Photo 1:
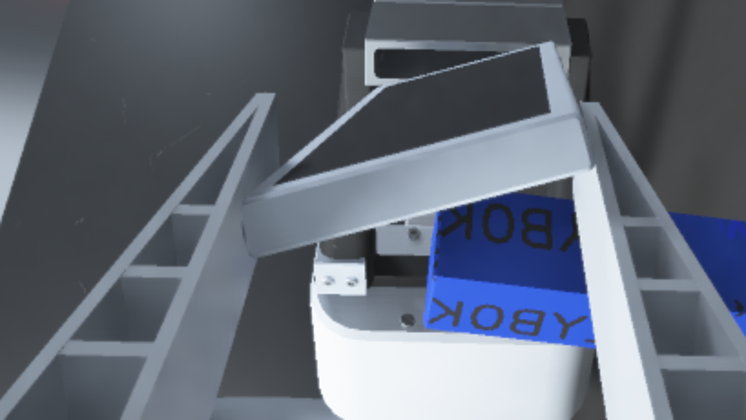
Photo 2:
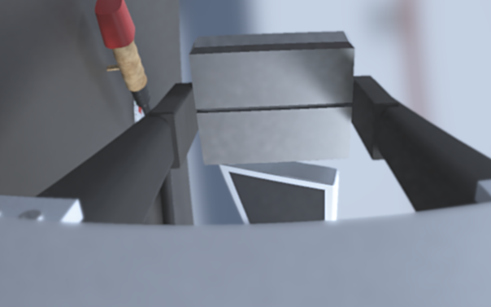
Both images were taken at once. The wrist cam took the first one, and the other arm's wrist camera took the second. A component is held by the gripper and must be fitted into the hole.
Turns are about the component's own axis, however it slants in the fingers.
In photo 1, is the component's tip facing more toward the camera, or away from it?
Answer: Away
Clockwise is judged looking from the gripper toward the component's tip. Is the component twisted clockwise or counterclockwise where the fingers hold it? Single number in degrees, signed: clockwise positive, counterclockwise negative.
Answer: -17.0
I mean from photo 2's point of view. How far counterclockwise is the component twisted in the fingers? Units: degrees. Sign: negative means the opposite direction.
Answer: -17.0
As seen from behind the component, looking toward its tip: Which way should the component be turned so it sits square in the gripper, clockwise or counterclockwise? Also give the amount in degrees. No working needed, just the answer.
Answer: 17.0 deg clockwise
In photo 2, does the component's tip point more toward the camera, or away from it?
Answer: Toward
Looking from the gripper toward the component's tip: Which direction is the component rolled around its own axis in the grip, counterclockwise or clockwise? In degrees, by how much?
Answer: 17.0 deg counterclockwise
